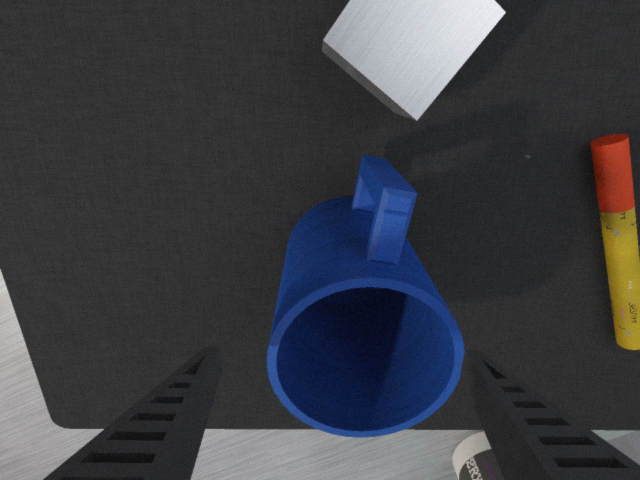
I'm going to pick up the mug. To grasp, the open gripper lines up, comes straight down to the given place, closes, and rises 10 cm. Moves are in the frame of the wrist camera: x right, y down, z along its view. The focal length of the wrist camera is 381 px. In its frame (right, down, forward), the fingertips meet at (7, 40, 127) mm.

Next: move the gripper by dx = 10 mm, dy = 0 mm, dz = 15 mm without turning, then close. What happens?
It's held firmly, and lifts cleanly.

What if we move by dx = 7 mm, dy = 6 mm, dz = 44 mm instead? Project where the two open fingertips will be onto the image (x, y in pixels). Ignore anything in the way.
(261, 341) and (440, 344)

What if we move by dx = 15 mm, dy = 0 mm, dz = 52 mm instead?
(281, 324) and (452, 327)

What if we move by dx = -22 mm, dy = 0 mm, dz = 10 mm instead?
(166, 350) and (390, 353)

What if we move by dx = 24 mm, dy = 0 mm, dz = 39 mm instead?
(299, 331) and (483, 333)

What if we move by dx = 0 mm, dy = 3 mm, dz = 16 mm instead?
(232, 353) and (446, 356)

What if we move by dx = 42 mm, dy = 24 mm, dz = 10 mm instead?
(344, 416) and (567, 418)
